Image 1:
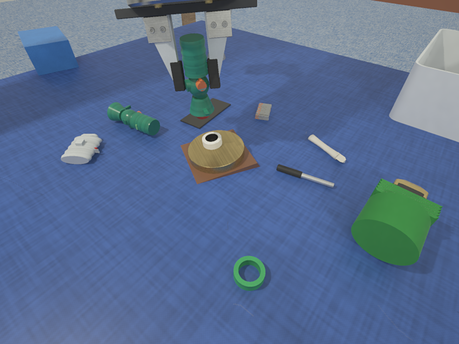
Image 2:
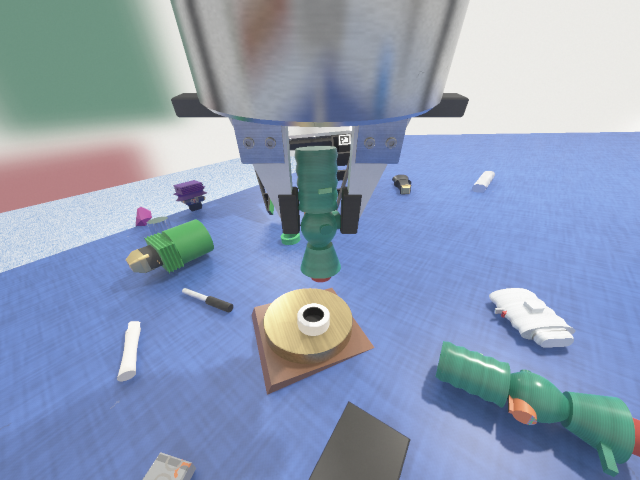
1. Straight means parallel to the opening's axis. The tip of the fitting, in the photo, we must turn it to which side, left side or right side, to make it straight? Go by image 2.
left
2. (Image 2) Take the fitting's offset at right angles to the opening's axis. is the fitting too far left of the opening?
no
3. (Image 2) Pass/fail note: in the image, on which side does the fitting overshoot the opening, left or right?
Right
